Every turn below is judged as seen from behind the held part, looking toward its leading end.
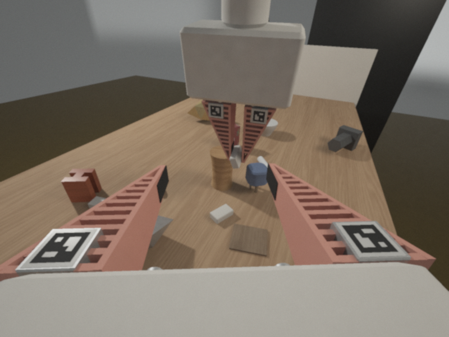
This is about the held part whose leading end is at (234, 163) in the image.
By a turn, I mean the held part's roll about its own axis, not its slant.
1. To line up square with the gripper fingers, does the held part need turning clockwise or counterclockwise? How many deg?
counterclockwise, 19°
